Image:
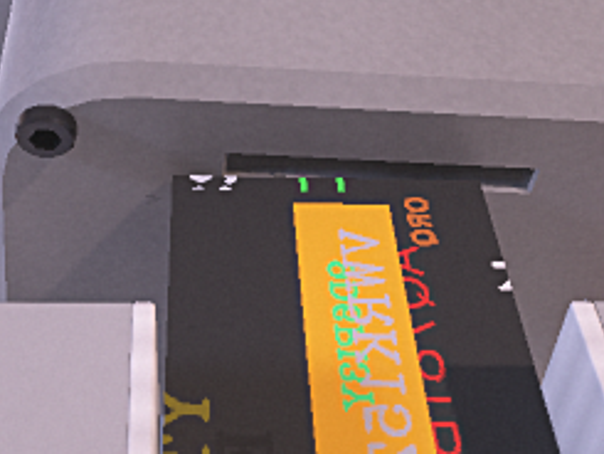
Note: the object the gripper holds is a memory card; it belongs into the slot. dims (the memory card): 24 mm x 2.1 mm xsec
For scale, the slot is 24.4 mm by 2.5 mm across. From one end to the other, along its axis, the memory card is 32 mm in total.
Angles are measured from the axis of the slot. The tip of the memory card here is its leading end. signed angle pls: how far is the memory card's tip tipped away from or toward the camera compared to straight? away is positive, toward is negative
+3°
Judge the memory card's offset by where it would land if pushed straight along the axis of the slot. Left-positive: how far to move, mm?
-4.5 mm
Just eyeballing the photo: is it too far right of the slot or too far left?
It's too far left.
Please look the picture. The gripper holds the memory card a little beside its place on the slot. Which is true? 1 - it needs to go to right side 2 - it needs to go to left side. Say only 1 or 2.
1
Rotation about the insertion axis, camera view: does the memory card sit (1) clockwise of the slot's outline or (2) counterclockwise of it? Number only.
2
